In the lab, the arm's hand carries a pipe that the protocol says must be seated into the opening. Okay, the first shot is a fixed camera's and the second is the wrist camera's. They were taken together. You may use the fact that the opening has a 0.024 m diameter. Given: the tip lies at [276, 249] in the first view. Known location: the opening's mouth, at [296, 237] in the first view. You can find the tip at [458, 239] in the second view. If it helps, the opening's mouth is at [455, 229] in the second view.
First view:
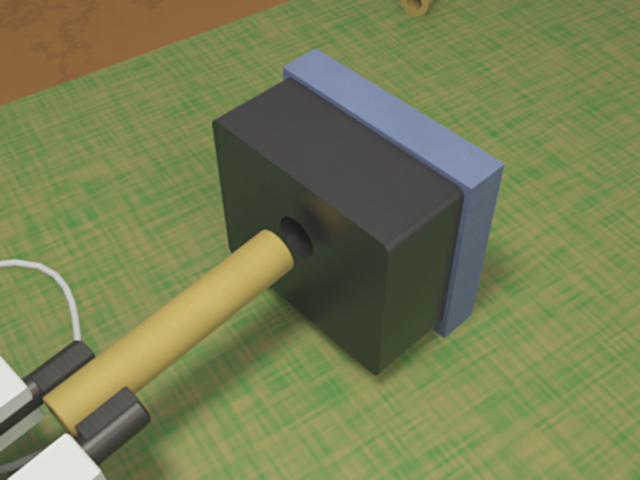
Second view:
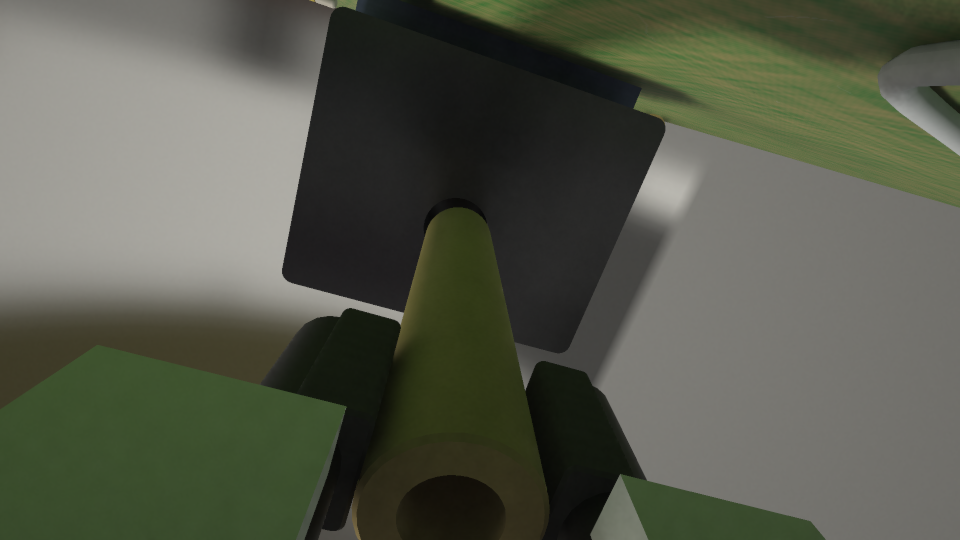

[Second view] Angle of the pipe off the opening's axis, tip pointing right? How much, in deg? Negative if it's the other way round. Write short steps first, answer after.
Tip at [458, 239]
50 mm back along its center line: [457, 290]
If it were straight, that would be at [457, 301]
The difference has a component of 1.1 px left
At about 3.87 px/mm, that's 1.1 / 3.87 = 0.3 mm
Its back end leans asin(0.3 / 50) = 0° that way
Answer: 0
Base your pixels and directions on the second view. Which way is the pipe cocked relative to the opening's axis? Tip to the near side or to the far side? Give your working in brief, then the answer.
Tip at [458, 239]
50 mm back along its center line: [457, 290]
If it were straight, that would be at [457, 301]
The difference has a component of 11.3 px to the near side
At about 3.51 px/mm, that's 11.3 / 3.51 = 3.2 mm
Its back end leans asin(3.2 / 50) = 4° that way, so its tip points to the far side
Answer: far side
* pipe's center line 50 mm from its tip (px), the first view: [196, 312]
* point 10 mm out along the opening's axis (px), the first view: [281, 248]
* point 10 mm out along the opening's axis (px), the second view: [455, 237]
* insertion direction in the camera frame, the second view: [-0.04, -0.38, 0.92]
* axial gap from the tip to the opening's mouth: 12.1 mm
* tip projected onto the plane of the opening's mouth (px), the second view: [458, 229]
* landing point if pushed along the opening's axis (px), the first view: [295, 236]
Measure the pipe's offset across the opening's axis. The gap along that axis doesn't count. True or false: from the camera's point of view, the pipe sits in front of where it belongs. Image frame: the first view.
False
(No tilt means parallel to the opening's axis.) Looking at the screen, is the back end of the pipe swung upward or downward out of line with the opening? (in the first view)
downward
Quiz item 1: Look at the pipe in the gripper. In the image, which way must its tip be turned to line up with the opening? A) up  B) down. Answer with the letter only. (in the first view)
B
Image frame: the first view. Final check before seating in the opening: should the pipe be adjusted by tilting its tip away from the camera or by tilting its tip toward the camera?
It should be adjusted by tilting its tip 2° away from the camera.
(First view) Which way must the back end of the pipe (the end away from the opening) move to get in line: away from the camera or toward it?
Toward it
